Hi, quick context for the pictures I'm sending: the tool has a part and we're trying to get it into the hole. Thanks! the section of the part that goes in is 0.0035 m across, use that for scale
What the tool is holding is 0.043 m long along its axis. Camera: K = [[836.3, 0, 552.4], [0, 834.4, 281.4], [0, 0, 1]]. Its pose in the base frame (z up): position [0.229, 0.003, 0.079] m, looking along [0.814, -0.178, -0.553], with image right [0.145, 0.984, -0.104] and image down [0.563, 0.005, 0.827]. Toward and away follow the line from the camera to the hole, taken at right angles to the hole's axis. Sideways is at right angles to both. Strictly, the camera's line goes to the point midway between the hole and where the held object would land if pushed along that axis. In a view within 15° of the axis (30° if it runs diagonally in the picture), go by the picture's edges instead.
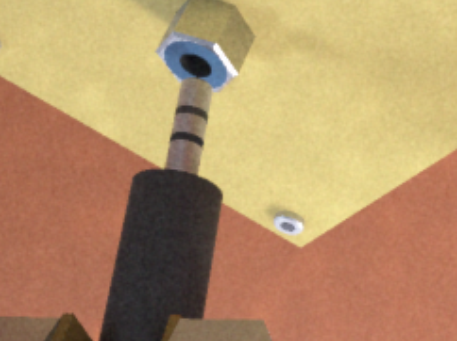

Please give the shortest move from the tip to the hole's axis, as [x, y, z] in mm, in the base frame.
[-0.3, -1.1, 0.0]
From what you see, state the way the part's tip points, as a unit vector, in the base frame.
[-0.23, -0.07, -0.97]
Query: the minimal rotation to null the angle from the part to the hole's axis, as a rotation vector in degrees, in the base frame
[4, -13, 0]
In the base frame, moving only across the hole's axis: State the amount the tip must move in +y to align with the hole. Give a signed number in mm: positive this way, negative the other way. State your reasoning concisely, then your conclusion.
Move right ≈ -1.0 mm, along [0.70, 0.72, 0.00]
Move away from the camera ≈ 0.6 mm, along [0.72, -0.70, 0.00]
y: -1.0 × 0.72 + 0.6 × -0.7 = -1.1 mm
=> -1.1
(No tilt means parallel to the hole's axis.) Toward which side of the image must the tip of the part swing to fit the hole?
Right
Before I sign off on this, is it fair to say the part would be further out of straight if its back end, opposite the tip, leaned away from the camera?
Yes
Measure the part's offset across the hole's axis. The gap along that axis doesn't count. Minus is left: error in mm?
1.0 mm
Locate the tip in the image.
[197, 83]
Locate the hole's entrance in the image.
[195, 65]
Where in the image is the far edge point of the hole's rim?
[191, 74]
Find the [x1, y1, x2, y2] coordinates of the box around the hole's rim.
[179, 53, 211, 77]
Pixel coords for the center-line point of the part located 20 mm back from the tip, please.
[169, 237]
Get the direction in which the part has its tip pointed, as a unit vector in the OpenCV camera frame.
[0.00, -0.93, 0.36]
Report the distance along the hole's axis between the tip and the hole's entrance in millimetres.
2.8 mm
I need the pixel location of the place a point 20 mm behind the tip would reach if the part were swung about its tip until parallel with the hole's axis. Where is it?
[132, 215]
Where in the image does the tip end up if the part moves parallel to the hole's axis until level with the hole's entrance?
[205, 66]
